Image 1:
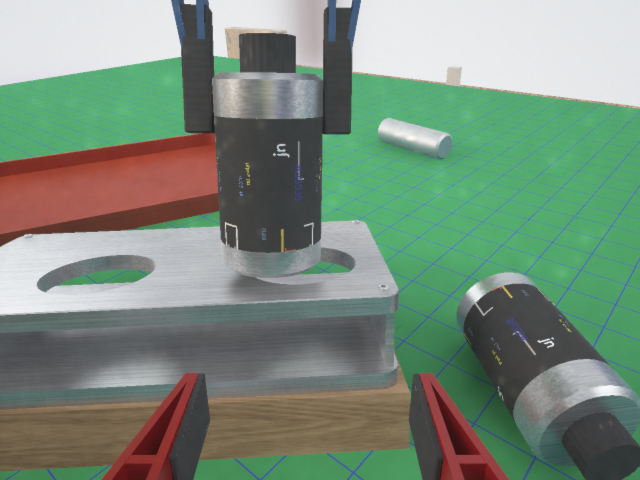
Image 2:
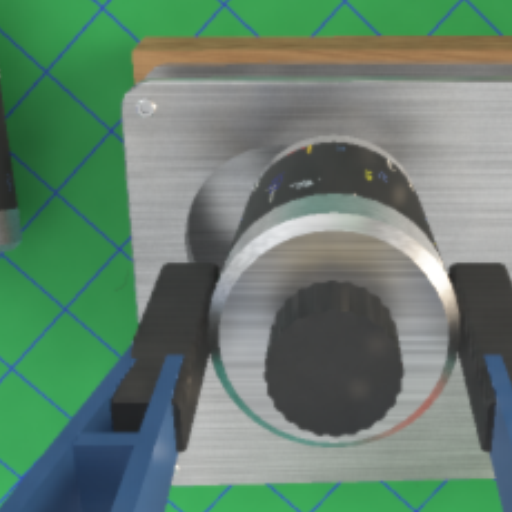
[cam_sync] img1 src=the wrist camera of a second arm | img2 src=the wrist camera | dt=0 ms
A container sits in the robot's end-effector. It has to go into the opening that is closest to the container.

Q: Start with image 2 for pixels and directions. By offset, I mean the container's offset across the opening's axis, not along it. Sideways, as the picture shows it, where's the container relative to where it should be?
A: Too far right

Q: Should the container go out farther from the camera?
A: Yes

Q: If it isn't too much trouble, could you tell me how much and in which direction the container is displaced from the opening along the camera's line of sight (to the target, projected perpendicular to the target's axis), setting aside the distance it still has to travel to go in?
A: 5.3 mm toward the camera

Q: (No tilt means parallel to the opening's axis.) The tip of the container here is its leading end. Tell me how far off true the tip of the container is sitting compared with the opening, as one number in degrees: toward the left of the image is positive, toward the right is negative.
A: -3°

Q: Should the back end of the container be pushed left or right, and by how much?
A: Right, 3°
